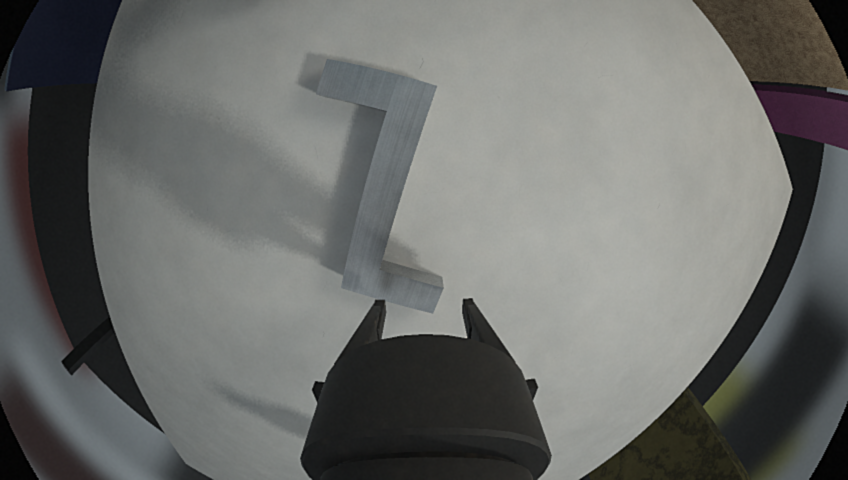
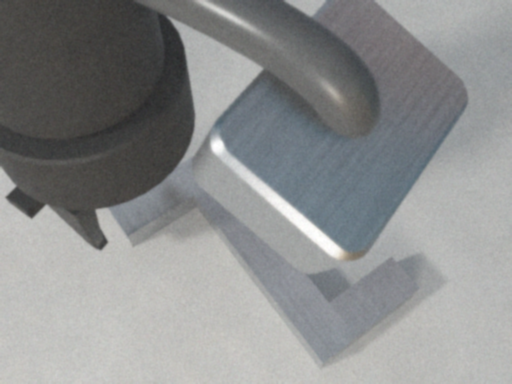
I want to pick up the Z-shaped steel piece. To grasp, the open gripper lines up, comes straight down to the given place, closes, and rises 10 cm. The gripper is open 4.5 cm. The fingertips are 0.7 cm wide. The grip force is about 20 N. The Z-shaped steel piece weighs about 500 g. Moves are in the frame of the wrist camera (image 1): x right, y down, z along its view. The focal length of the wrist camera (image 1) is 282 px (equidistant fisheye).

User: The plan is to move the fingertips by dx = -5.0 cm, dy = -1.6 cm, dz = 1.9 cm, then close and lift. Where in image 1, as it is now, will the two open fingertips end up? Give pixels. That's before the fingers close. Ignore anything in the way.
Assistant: (317, 274) and (381, 275)

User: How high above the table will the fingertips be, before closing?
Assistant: 0.3 cm

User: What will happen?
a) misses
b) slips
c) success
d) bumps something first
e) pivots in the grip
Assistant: d

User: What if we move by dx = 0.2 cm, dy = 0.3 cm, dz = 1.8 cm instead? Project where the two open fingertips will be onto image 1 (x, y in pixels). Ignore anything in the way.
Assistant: (392, 304) and (461, 303)
